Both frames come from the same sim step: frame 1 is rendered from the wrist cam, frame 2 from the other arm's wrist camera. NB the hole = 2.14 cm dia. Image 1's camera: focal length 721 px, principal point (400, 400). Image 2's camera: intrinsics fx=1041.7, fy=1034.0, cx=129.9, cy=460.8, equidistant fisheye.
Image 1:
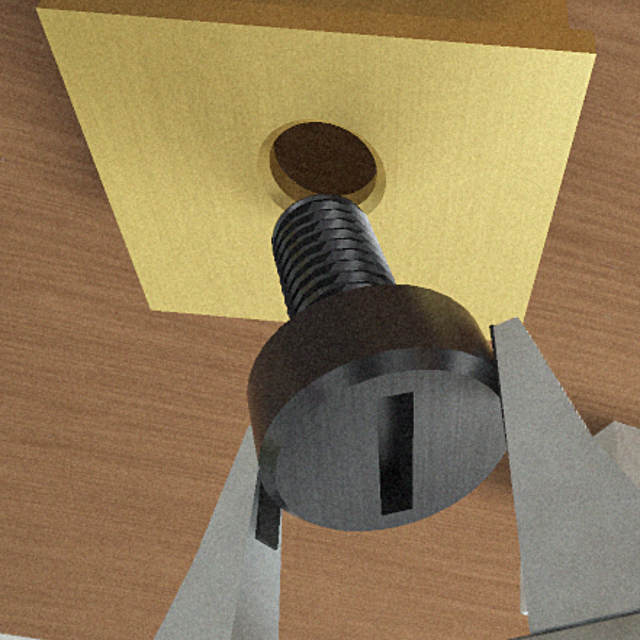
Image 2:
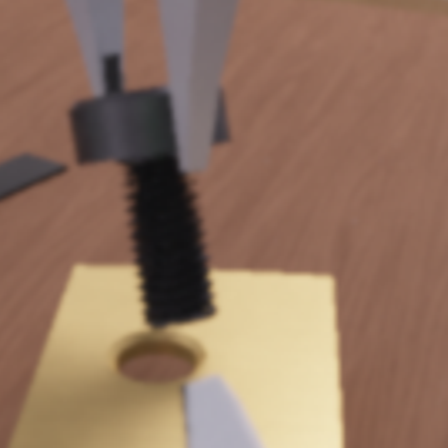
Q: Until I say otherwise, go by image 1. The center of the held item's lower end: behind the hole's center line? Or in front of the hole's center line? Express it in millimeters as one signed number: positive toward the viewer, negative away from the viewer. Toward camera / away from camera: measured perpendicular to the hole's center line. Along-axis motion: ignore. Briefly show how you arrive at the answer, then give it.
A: Image 1: tip at (321, 236), hole at (321, 176)
Image 2: tip at (180, 319), hole at (156, 355)
Let g be the gap along the axis, d the offset away from image 1's camera, and s the offset to the right in image 1
s ≈ 2.3 mm
In image 1 it looks 11.0 mm out along the axis: 0.65 g + 0.76 d - 0.01 s = 11.0
In image 2 it looks 8.8 mm out along the axis: 0.84 g - 0.18 d + 0.52 s = 8.8
Solving: g = 10.3 mm, d = 5.7 mm
Final answer: -5.7

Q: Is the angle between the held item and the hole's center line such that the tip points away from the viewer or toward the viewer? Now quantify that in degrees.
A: Away, 15°
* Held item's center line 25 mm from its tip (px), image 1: (347, 316)
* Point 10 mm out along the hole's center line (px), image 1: (314, 211)
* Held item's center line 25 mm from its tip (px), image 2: (165, 221)
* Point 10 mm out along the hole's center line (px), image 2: (156, 321)
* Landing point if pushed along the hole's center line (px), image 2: (180, 354)
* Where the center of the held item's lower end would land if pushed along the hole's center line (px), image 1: (328, 201)

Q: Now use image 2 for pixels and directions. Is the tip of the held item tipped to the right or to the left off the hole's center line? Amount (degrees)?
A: Right, 8°

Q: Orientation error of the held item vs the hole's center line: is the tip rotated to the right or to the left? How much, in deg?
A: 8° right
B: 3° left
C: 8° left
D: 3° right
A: A
